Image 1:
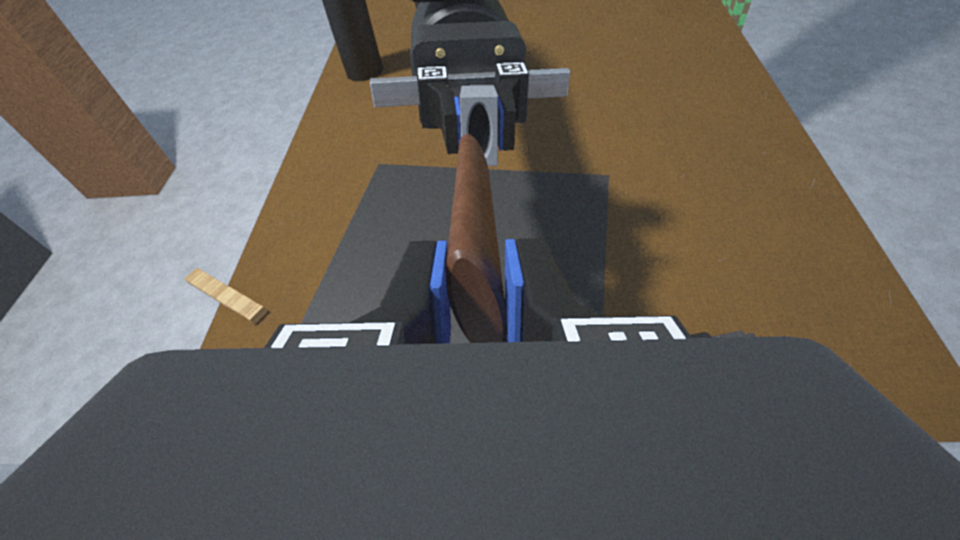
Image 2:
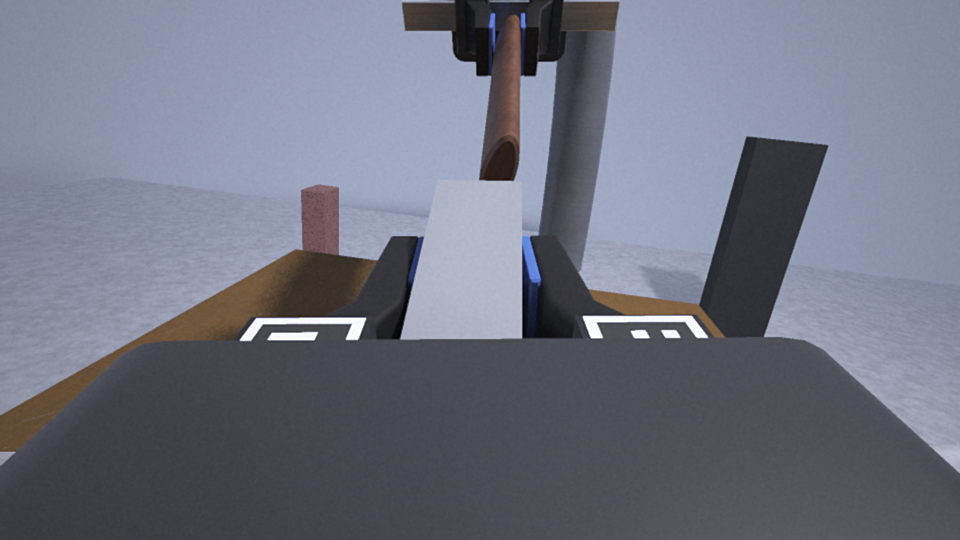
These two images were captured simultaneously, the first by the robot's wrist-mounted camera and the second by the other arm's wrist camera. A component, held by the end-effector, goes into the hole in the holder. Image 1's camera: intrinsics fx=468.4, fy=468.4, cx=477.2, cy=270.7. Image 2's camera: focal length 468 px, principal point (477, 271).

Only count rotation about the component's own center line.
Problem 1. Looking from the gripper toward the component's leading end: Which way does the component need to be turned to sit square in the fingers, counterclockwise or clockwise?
Clockwise
